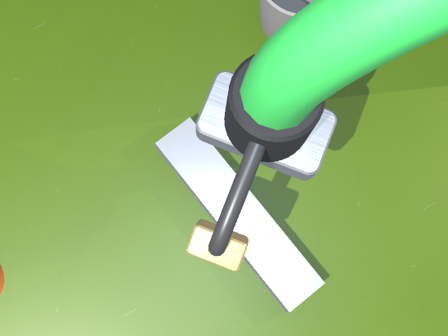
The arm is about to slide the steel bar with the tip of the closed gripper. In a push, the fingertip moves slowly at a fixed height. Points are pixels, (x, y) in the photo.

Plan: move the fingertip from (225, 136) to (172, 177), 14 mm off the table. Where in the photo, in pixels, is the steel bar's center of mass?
(237, 213)

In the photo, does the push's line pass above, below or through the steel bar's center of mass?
Above it

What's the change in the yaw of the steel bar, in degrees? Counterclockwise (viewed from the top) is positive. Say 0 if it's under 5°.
25
